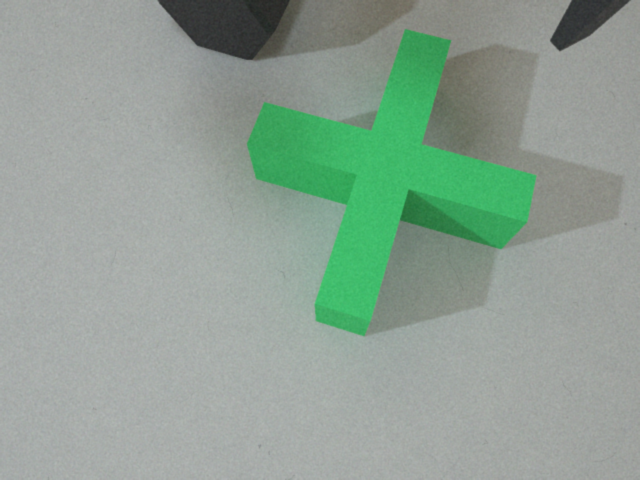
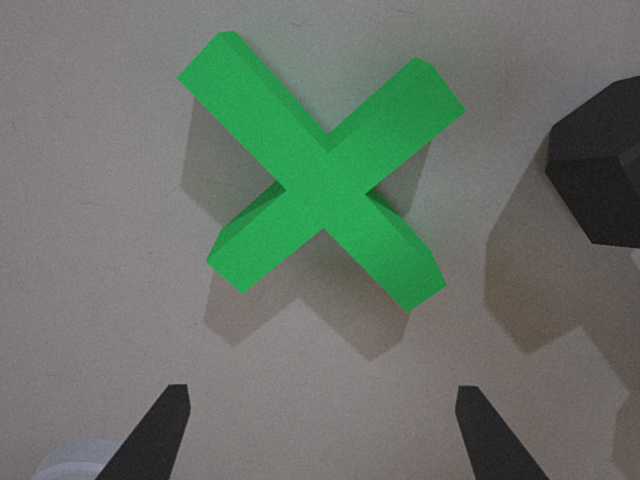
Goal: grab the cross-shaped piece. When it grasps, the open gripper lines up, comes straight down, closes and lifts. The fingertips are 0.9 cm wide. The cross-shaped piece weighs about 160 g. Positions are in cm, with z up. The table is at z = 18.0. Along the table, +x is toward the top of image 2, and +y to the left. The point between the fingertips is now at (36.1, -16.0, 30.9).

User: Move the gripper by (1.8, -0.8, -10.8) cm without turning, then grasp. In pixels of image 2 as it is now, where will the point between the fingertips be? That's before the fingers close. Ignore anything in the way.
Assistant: (342, 176)

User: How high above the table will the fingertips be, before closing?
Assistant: 2.1 cm

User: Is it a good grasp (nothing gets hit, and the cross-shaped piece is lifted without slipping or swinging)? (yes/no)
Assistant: yes

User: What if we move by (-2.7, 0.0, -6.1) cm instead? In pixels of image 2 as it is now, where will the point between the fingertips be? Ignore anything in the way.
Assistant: (322, 330)

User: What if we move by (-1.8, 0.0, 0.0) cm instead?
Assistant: (322, 451)

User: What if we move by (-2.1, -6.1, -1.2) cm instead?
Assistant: (546, 423)

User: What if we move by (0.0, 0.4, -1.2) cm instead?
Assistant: (305, 360)

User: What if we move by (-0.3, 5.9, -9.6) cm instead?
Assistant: (184, 233)
